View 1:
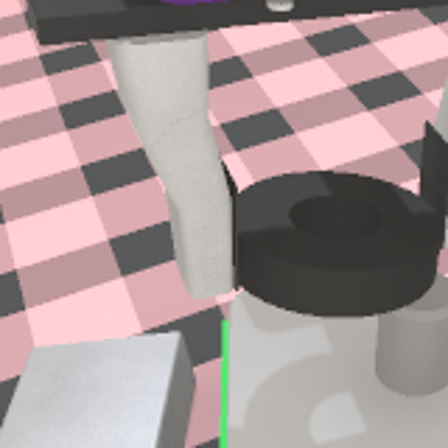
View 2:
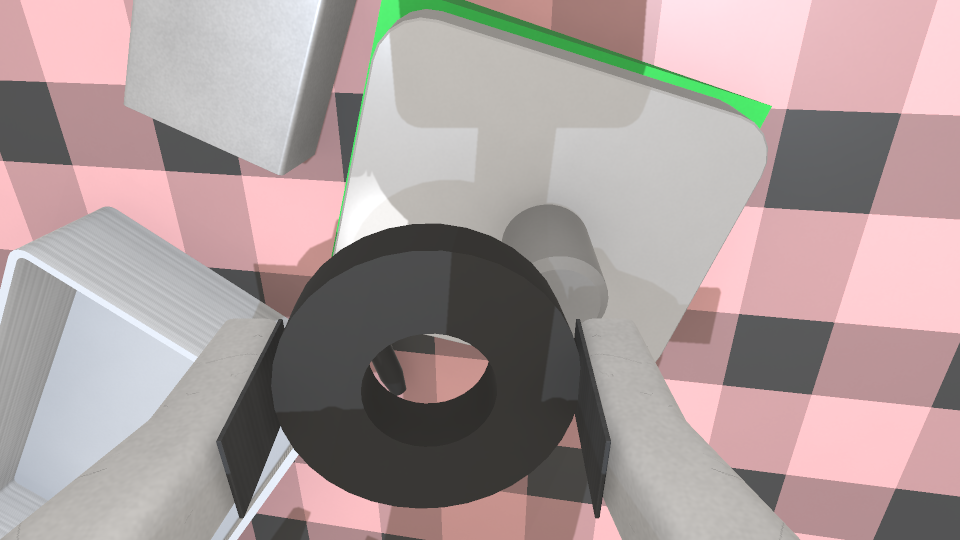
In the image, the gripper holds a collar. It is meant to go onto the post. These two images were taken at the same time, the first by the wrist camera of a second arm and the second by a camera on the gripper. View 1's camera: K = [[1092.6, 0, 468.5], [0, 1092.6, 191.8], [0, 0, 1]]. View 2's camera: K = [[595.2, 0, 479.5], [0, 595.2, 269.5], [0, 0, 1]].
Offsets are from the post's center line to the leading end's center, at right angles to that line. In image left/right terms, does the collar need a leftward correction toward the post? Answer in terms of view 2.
No
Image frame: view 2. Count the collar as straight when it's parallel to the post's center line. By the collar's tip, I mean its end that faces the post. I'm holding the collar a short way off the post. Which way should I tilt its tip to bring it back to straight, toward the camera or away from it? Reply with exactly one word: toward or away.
toward
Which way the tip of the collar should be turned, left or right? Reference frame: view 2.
It should be turned to the right.
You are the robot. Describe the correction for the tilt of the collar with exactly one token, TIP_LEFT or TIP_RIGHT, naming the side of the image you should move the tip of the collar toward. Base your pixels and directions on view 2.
TIP_RIGHT
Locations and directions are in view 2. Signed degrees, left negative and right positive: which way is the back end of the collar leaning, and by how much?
+5°
